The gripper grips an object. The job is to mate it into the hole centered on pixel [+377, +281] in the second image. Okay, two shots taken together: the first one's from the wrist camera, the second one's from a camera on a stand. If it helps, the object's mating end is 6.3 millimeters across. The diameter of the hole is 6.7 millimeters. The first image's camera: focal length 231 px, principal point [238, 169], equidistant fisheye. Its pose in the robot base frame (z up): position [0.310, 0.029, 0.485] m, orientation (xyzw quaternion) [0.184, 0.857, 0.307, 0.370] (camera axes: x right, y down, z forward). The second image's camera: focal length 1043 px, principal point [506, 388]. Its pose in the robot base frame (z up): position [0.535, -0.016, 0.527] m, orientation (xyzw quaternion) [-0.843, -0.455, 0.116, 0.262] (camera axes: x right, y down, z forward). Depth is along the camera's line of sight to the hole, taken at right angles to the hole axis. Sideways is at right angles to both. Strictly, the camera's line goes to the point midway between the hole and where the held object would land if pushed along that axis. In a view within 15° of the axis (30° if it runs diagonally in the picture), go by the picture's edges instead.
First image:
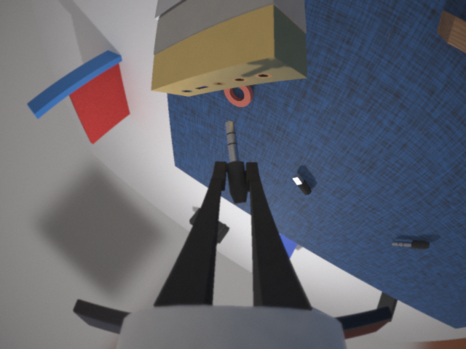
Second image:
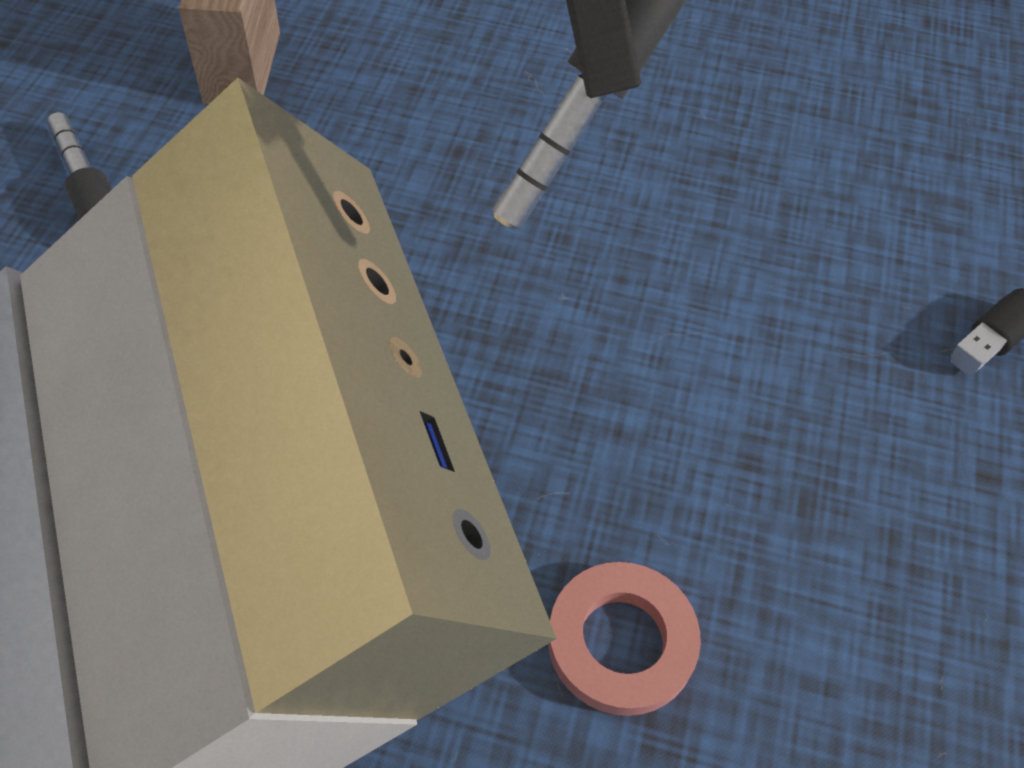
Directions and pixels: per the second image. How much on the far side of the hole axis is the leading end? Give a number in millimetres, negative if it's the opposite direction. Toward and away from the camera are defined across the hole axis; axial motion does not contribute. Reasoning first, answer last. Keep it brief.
The second image: leading end at [504, 222], hole at [377, 281]
The first image: leading end at [229, 121], hole at [239, 79]
Let g be the gap along the axis, d the offset away from the second image's camera, and s the offset downward in the second image
s ≈ 6.0 mm
In the second image it looks 25.1 mm out along the axis: 0.93 g + 0.37 d - 0.01 s = 25.1
In the first image it looks -6.1 mm across the axis (right is positive): 0.99 d - 0.16 s = -6.1
Solving: g = 29.1 mm, d = -5.2 mm
Answer: -5.2

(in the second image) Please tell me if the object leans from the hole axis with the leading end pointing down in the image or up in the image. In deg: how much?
20° down

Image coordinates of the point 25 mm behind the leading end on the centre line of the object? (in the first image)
[234, 156]

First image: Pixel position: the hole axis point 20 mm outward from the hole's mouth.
[238, 108]

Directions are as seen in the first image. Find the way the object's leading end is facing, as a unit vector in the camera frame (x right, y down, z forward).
[-0.13, -0.97, 0.20]

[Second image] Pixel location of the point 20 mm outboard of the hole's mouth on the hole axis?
[453, 221]

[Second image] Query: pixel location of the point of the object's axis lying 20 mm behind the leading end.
[563, 129]

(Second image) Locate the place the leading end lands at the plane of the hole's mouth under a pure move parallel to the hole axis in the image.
[388, 311]

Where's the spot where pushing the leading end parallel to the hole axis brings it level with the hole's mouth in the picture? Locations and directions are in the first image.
[230, 81]

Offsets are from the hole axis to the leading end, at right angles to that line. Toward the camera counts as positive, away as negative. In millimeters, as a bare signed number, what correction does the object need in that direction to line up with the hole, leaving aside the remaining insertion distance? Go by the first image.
5.2
